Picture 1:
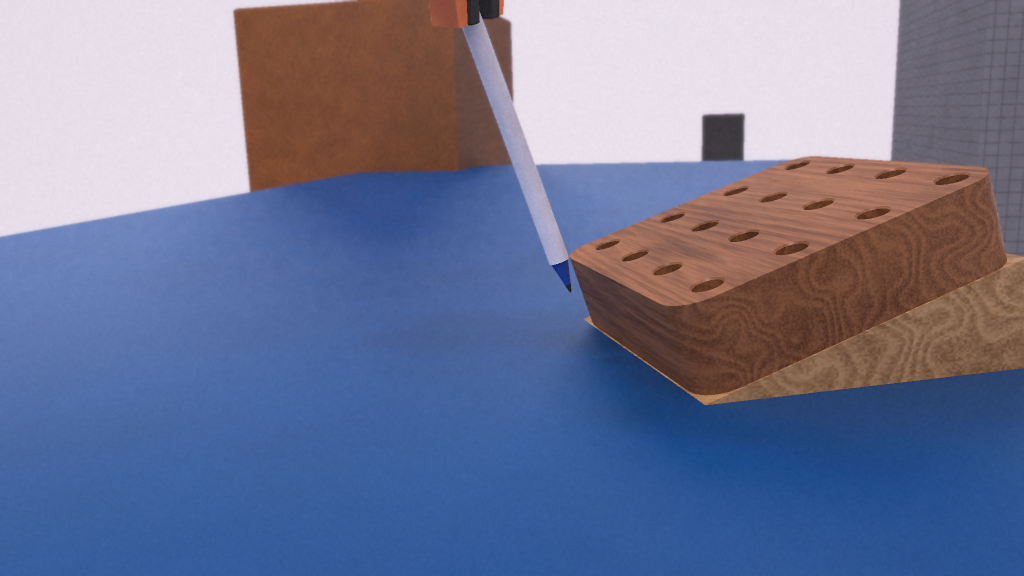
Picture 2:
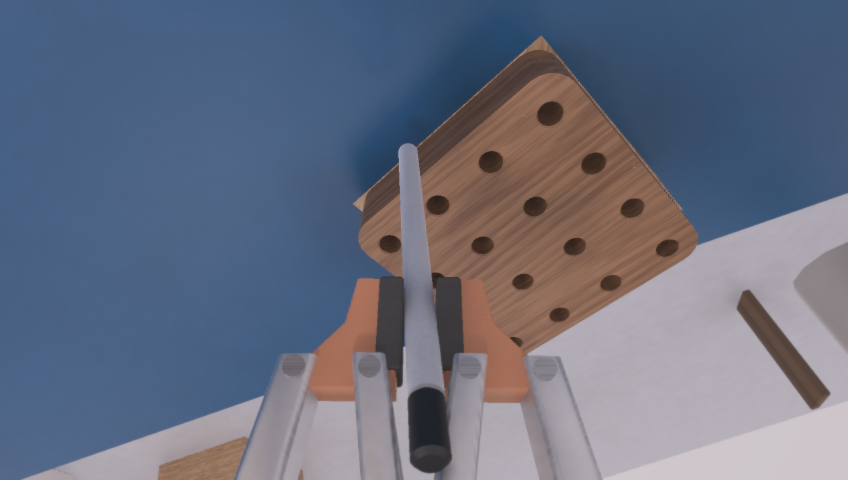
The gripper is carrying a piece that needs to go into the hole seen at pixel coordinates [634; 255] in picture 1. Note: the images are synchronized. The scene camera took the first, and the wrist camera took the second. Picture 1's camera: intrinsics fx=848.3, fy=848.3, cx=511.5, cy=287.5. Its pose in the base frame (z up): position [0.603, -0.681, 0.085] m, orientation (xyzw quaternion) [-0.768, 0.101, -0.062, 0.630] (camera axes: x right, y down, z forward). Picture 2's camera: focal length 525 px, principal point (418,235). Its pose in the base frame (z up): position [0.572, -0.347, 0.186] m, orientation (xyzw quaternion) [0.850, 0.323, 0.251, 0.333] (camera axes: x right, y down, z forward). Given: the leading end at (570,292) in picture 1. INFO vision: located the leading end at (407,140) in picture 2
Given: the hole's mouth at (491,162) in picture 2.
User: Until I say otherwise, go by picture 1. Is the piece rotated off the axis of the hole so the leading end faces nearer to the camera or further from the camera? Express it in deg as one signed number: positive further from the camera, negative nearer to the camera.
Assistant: -4.1

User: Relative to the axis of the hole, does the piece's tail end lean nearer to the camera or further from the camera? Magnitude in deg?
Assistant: 4.1° further

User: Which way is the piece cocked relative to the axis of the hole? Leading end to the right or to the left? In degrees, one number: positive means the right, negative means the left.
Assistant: 0.9

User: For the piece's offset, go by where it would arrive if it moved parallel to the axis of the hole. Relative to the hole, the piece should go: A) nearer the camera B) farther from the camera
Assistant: B

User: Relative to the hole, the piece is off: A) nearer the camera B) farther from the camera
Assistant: A
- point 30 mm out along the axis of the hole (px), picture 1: (609,178)
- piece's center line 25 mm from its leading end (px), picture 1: (545,223)
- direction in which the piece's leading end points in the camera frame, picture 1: [0.35, 0.92, 0.19]
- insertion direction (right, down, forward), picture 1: [0.34, 0.91, 0.26]
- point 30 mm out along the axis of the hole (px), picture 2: (500,201)
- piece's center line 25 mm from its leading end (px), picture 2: (409,167)
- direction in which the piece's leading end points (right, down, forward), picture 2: [-0.05, -0.53, 0.85]
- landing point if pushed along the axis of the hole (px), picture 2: (407,138)
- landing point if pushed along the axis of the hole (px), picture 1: (572,296)
